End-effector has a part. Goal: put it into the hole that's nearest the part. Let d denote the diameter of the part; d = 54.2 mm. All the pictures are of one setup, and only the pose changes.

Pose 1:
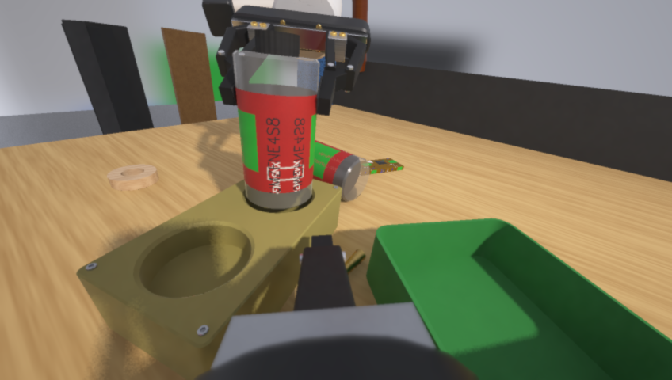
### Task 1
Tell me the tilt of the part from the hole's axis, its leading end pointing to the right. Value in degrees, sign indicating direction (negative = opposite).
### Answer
0

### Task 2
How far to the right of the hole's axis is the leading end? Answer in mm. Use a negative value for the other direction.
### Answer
0

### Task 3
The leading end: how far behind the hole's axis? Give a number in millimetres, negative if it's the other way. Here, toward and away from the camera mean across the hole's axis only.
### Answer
0

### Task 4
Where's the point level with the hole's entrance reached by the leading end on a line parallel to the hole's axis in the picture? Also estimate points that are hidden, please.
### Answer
[279, 193]

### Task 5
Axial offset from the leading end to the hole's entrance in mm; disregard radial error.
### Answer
0 mm

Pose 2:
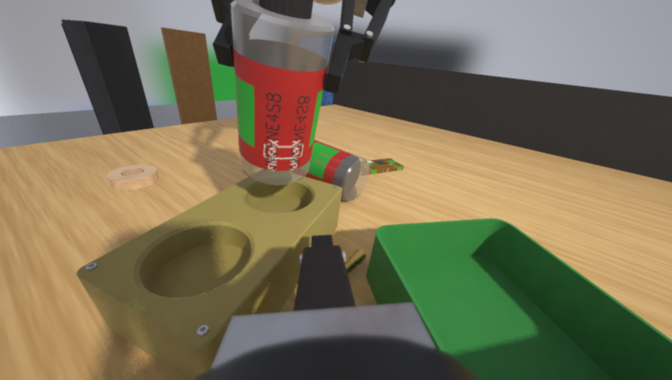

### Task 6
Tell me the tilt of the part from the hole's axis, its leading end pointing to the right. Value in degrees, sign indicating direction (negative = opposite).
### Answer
-4

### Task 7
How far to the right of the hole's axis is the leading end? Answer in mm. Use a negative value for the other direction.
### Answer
-3

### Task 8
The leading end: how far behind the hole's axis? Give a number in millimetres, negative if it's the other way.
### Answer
5

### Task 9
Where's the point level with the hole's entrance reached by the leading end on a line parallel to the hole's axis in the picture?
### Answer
[276, 190]

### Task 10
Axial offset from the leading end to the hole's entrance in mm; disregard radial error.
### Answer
24 mm

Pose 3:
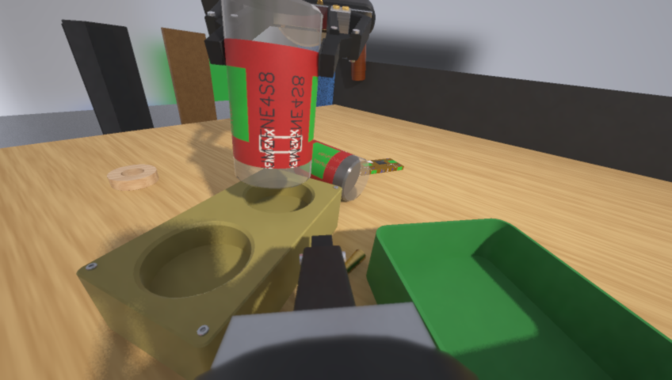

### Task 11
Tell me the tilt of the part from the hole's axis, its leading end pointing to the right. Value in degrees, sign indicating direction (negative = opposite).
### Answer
-1

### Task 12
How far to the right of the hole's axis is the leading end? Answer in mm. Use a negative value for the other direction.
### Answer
-4

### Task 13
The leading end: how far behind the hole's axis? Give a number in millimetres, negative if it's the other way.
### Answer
-14

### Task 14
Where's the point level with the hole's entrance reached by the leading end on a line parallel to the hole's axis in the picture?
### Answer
[274, 202]

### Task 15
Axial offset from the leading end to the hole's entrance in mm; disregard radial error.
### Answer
25 mm

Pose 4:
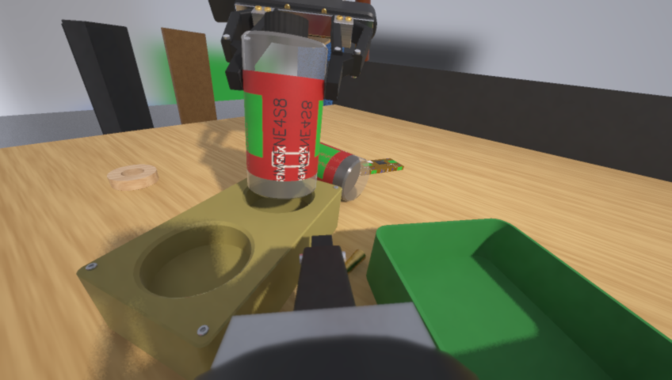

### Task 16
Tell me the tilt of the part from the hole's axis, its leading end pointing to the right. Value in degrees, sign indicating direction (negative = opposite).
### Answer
-2

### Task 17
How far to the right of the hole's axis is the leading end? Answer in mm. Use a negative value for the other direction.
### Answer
3

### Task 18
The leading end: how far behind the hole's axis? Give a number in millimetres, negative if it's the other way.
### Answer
-4

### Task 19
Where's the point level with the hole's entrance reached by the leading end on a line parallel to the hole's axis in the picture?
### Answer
[282, 195]

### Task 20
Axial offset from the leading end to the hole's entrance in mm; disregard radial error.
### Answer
9 mm

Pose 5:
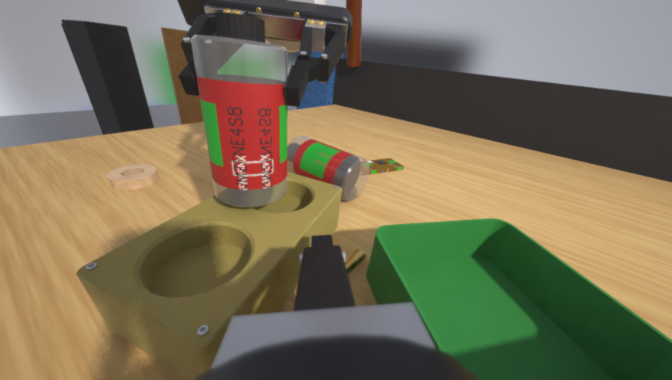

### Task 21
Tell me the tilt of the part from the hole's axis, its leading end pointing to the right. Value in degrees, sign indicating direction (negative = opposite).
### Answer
0

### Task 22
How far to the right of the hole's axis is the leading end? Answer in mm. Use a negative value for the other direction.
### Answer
-22

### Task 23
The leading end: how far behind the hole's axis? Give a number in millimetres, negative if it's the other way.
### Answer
-3

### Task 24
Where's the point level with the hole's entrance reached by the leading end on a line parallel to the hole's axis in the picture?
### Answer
[253, 196]

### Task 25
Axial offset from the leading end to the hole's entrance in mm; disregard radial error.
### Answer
5 mm

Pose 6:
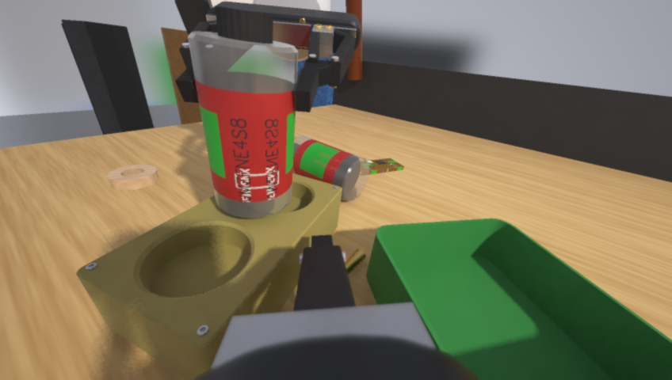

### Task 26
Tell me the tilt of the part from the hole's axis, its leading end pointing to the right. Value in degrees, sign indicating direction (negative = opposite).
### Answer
-1

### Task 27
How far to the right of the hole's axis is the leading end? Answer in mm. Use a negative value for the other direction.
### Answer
-19

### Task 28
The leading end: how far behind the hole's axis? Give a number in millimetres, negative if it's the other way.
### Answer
-15

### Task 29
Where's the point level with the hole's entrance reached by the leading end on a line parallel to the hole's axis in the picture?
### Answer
[255, 203]

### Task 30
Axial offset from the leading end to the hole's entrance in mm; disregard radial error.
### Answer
6 mm

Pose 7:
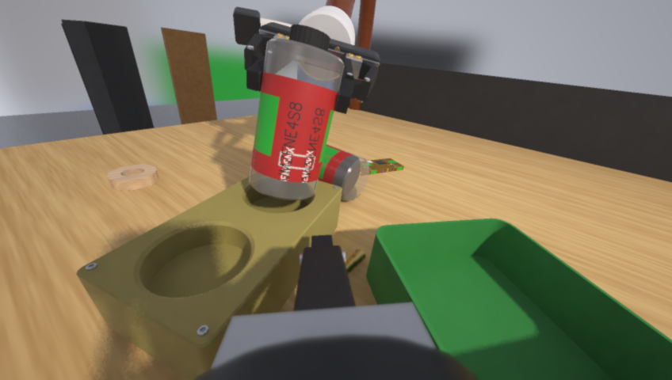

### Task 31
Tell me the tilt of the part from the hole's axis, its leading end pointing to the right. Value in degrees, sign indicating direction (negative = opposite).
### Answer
-10

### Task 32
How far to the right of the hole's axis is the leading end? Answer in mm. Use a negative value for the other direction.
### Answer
3

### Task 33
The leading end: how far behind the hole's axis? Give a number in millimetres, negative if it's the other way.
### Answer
-1

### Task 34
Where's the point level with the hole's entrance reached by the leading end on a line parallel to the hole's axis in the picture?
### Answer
[282, 193]

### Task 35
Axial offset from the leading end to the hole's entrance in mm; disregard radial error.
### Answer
6 mm

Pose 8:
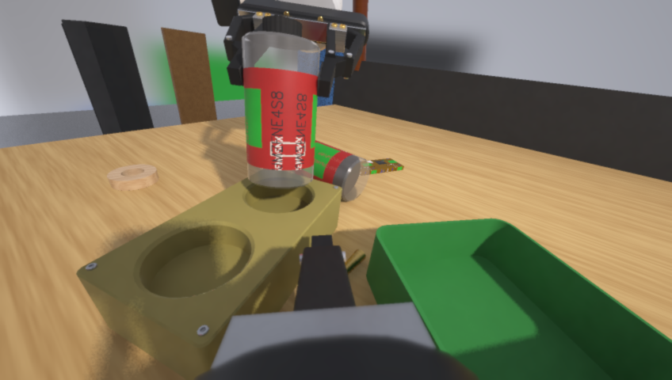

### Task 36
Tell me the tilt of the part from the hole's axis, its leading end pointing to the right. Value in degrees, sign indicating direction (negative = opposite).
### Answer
-1

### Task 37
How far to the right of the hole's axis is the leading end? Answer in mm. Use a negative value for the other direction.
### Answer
1

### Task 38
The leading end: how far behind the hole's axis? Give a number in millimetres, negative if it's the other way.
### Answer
8

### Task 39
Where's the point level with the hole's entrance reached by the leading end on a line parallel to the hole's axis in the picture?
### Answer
[281, 188]

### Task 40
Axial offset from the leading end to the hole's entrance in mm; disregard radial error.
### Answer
10 mm
